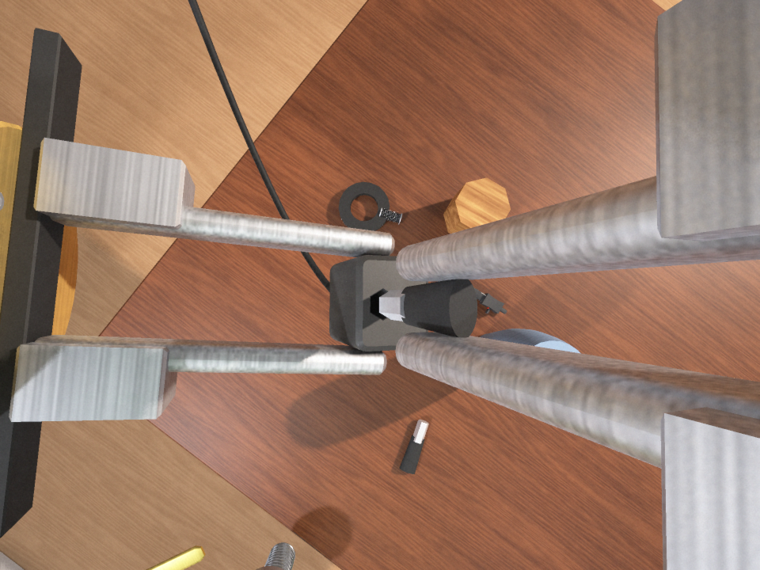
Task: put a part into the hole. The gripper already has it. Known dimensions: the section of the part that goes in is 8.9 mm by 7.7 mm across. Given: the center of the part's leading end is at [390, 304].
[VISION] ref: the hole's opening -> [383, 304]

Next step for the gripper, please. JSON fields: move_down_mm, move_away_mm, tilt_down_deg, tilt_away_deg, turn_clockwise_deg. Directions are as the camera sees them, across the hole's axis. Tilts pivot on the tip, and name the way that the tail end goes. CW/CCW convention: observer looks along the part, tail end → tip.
{"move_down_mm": 0.0, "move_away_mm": 0.0, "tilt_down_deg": 0, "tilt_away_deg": 0, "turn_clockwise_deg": 0}
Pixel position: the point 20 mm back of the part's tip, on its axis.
[420, 306]
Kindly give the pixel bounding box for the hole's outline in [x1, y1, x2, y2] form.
[370, 290, 395, 318]
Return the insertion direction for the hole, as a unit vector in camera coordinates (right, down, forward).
[-0.36, 0.03, 0.93]
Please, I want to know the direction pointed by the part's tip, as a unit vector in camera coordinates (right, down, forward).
[-0.36, 0.03, 0.93]
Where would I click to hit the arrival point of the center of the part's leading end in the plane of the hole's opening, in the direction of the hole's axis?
[383, 304]
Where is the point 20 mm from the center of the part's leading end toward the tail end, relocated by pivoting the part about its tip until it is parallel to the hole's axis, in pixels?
[420, 306]
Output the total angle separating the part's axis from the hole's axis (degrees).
0.0
